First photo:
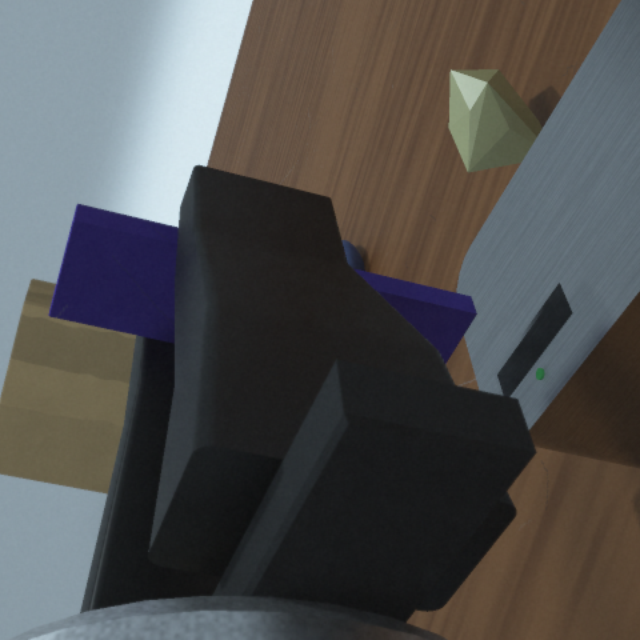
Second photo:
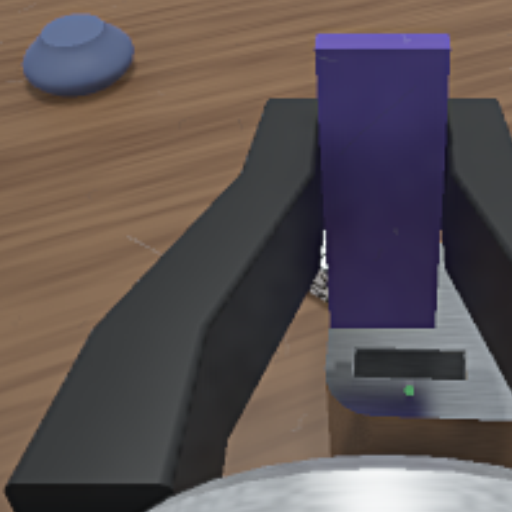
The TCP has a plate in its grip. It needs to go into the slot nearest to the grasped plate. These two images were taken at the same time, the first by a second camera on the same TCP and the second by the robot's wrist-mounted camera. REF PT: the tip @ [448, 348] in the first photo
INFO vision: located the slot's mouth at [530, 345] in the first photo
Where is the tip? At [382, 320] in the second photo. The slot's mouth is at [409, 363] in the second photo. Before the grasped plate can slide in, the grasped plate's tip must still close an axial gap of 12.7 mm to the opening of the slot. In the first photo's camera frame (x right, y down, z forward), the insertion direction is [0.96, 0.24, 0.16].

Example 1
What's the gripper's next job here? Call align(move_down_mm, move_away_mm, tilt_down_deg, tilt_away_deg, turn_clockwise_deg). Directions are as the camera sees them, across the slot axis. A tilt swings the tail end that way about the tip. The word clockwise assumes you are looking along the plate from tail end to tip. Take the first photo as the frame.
align(-3.6, -4.6, 0, 0, 2)
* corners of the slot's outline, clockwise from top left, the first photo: [559, 285], [570, 313], [503, 402], [495, 374]
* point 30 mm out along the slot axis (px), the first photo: [369, 308]
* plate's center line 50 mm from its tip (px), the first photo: [173, 286]
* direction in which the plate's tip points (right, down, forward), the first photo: [0.96, 0.24, 0.16]
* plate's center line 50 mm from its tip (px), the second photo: [382, 131]
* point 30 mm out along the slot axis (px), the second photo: [412, 267]
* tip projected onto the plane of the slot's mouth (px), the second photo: [382, 359]
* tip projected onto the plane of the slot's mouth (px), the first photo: [513, 362]

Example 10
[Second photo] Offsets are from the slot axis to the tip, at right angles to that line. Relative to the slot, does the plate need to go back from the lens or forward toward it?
Forward toward the lens, 1 mm.

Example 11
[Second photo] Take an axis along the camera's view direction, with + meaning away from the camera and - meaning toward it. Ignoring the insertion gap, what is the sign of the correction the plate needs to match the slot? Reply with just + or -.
-
